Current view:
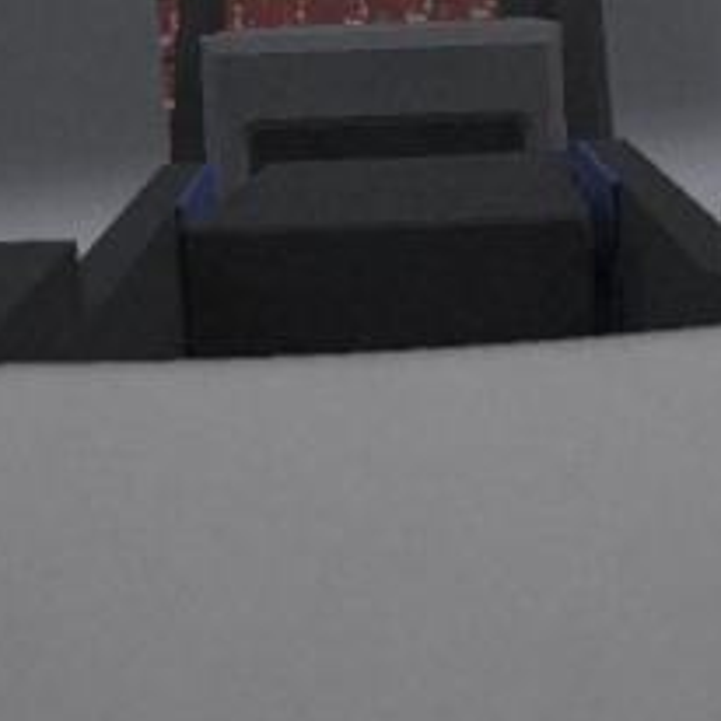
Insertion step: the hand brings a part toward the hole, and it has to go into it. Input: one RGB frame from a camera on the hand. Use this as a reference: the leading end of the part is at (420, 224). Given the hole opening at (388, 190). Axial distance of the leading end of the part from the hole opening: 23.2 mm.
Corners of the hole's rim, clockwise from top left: (245, 131), (525, 119), (529, 246), (252, 258)
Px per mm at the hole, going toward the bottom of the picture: 6.7
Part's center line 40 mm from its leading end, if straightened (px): (432, 297)
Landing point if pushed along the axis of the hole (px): (415, 195)
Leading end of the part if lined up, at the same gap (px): (389, 218)
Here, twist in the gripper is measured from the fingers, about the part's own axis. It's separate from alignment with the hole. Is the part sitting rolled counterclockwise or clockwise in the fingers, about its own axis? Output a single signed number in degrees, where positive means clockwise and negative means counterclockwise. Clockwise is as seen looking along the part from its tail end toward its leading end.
0
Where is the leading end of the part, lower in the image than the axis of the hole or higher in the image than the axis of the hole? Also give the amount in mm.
Lower, 0.8 mm
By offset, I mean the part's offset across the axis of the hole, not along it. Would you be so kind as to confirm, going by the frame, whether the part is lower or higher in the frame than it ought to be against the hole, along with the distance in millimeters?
Lower, 0.8 mm
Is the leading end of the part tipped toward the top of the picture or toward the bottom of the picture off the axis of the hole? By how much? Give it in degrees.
0 degrees
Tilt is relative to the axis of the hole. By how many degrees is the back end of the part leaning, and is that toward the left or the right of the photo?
6°, toward the left.
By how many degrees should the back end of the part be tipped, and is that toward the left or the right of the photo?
6°, toward the right.
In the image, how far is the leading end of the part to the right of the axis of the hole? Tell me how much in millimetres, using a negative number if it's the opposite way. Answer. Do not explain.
4.1
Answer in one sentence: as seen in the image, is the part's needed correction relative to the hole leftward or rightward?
Its needed correction is leftward.
